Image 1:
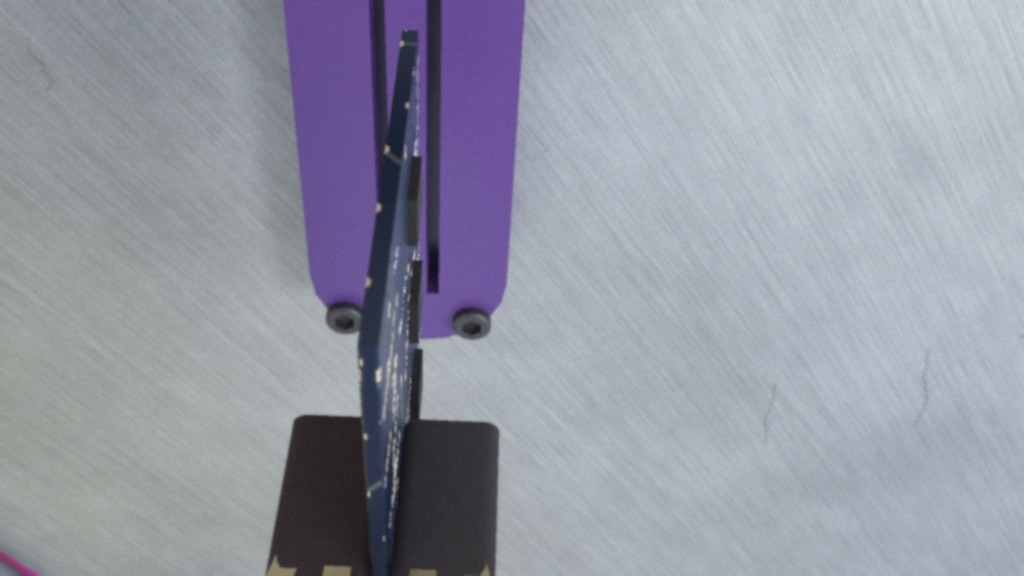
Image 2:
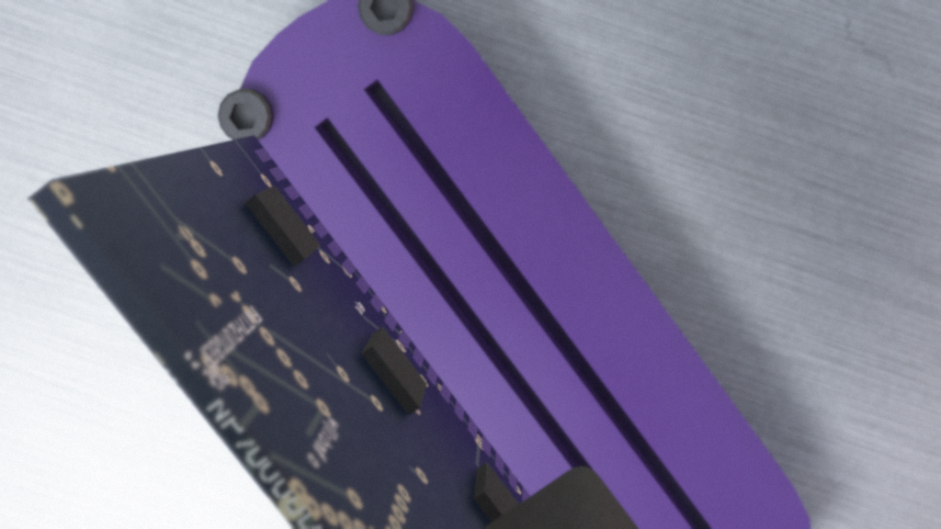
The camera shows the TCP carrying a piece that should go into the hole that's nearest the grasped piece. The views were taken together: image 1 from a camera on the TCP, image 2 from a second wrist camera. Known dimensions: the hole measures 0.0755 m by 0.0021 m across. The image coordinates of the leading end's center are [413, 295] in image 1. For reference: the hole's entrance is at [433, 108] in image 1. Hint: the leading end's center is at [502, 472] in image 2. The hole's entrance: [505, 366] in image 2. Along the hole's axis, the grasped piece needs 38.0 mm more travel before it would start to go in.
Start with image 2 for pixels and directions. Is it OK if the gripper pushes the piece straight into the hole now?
Yes. It's lined up and straight, so guide it straight in.
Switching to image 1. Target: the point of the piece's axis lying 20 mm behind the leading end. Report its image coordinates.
[400, 424]
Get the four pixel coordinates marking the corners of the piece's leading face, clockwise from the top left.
[402, 42], [418, 43], [421, 473], [410, 472]
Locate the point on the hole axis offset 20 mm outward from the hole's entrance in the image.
[424, 198]
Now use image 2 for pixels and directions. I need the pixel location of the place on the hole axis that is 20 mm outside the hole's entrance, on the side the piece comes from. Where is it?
[503, 414]
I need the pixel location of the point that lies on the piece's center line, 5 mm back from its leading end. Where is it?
[501, 493]
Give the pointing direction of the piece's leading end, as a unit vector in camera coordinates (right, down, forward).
[0.04, -0.17, 0.98]
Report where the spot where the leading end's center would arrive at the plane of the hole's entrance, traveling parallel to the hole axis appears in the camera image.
[505, 365]
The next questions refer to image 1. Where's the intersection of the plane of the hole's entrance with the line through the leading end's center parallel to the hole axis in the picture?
[432, 108]
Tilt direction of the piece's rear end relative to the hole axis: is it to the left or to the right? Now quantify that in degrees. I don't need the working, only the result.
0°
